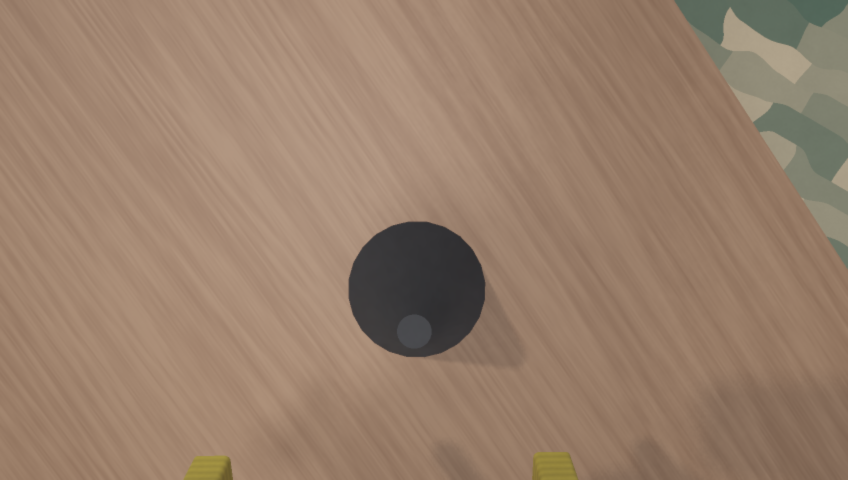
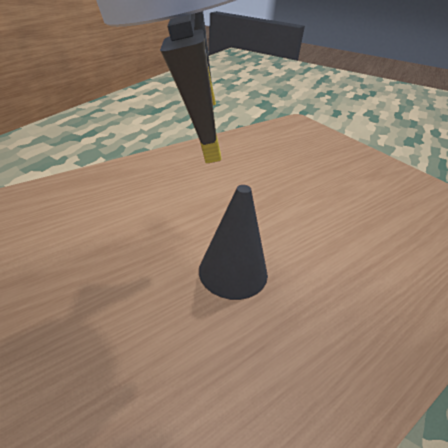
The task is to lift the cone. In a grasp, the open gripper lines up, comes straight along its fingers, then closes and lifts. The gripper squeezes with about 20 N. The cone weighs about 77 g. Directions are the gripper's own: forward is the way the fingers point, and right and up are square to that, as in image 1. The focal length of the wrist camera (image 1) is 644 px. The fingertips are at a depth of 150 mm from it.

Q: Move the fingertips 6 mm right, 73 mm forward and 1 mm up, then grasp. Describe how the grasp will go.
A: It's held firmly, and lifts cleanly.

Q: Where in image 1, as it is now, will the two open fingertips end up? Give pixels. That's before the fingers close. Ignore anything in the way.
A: [308, 324] and [514, 321]

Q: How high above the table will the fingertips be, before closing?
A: 51 mm
